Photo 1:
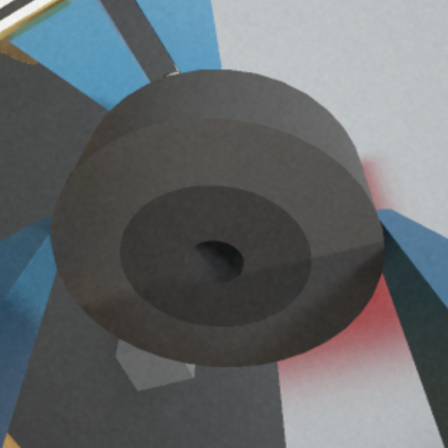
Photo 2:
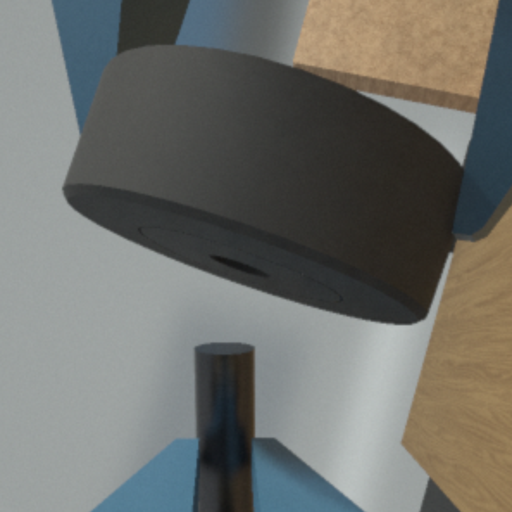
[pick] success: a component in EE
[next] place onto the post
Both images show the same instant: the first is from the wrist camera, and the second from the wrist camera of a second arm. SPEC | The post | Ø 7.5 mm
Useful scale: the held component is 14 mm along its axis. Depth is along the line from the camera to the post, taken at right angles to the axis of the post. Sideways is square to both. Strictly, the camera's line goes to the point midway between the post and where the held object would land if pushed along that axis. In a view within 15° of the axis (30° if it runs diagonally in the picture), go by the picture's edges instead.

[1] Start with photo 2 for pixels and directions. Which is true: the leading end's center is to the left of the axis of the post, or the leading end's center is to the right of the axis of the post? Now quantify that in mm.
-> 1.9 mm right
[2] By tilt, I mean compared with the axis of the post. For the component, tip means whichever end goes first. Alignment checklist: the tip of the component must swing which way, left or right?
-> right
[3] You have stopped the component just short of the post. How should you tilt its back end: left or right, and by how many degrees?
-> Left, 20°
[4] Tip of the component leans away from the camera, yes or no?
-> No
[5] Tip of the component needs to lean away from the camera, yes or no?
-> Yes
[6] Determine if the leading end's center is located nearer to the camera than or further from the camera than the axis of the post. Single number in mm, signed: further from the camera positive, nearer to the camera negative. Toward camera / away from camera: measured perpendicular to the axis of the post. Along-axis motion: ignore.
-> -0.2
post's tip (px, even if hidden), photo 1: [223, 172]
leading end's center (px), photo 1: [221, 195]
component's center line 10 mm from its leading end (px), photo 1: [217, 239]
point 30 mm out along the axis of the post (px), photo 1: [261, 242]
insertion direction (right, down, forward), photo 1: [-0.15, -0.18, 0.97]
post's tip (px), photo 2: [224, 347]
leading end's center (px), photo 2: [239, 266]
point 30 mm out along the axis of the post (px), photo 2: [221, 88]
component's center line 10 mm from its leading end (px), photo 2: [267, 187]
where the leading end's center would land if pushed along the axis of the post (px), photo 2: [240, 348]
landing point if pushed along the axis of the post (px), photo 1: [213, 177]
